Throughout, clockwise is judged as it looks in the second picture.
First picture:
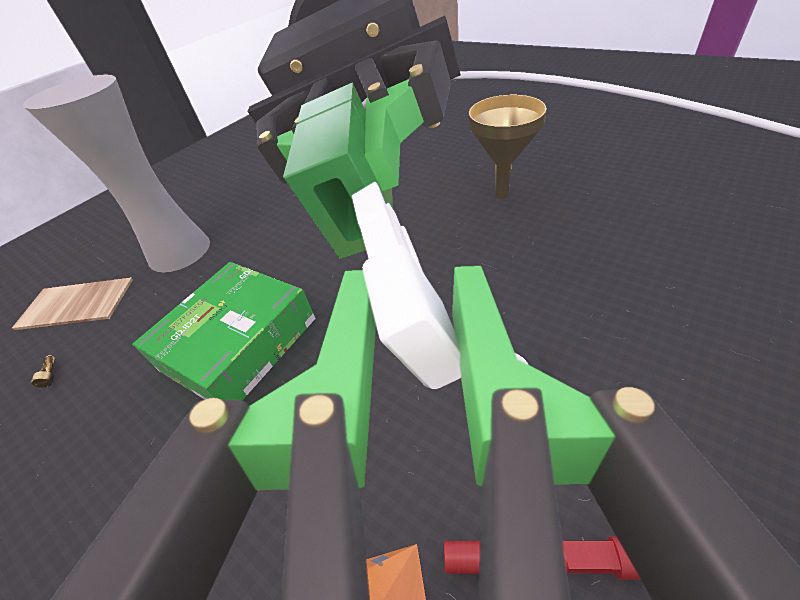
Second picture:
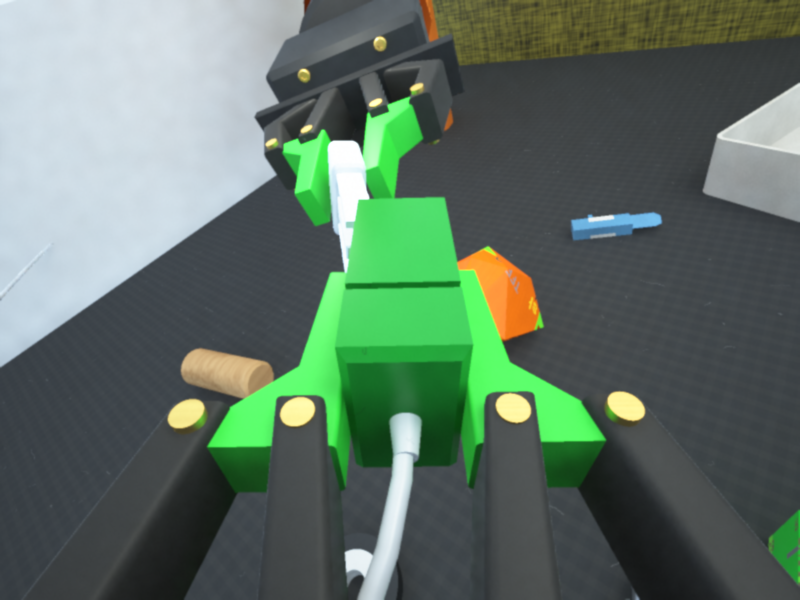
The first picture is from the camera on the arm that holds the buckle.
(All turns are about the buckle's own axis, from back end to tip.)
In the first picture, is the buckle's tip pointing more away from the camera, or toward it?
away

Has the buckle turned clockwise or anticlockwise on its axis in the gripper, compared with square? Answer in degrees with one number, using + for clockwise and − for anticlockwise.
24

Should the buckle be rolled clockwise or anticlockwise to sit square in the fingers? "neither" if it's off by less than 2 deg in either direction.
anticlockwise
